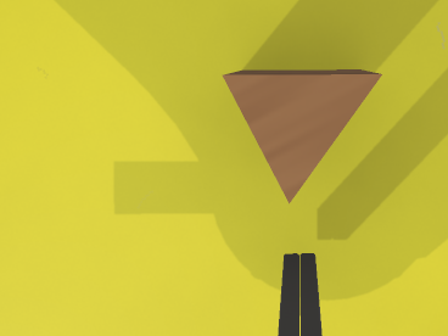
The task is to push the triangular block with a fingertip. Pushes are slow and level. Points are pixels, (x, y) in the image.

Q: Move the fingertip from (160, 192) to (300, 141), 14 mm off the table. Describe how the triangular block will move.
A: It slides, and turns counterclockwise by about 35° (seen from above).

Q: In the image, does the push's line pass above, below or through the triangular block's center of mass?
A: Below it

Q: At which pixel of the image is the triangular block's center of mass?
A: (298, 108)

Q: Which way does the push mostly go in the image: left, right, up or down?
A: right
